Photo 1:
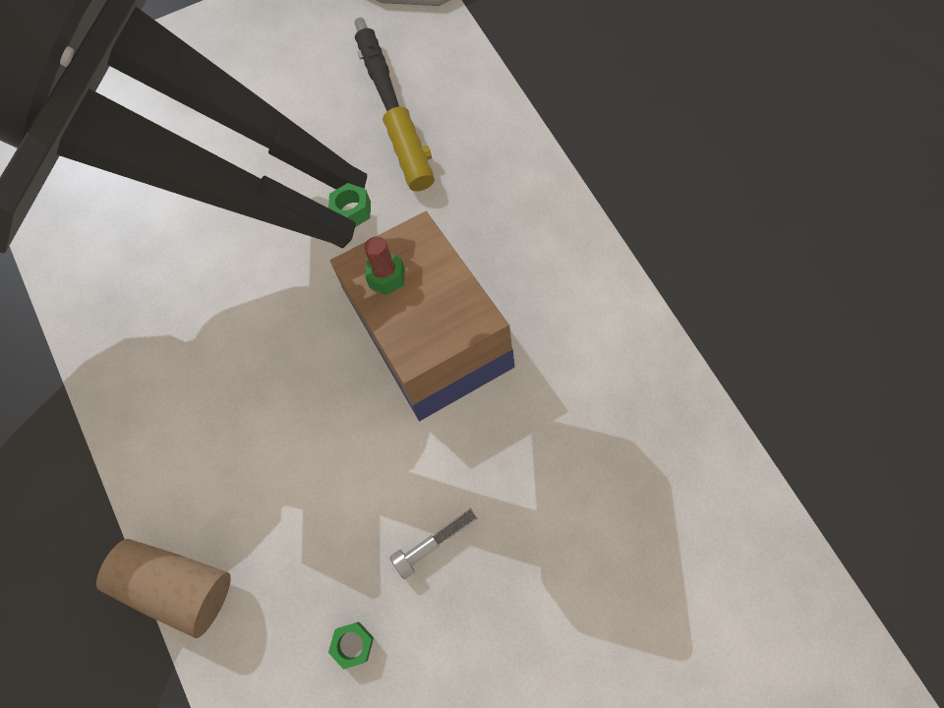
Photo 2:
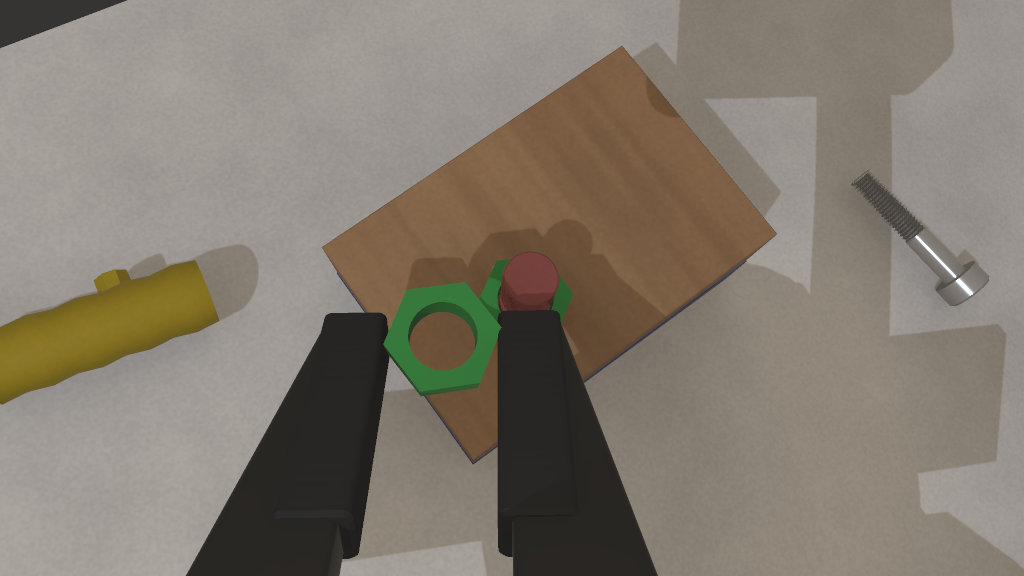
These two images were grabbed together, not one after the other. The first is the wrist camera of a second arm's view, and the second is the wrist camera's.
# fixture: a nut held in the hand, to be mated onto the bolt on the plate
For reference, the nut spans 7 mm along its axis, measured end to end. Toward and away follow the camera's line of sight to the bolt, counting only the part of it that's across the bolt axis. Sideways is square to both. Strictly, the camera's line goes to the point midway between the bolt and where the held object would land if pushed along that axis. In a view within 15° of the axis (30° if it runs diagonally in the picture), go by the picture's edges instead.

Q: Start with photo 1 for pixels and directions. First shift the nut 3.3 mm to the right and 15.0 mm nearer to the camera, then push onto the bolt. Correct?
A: Yes. It's already straight, so go ahead.
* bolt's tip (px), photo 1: (375, 245)
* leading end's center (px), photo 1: (352, 212)
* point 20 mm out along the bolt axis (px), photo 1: (360, 206)
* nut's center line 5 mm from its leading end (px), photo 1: (348, 203)
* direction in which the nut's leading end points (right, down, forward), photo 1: [0.12, 0.44, 0.89]
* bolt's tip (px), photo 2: (531, 278)
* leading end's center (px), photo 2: (442, 344)
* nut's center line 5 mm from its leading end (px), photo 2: (442, 338)
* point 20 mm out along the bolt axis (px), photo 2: (542, 237)
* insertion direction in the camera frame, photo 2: [-0.03, 0.22, 0.97]
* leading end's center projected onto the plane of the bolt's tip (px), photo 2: (442, 347)
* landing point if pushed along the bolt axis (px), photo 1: (354, 217)

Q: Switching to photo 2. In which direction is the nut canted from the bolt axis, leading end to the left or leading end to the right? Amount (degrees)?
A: left, 3 degrees
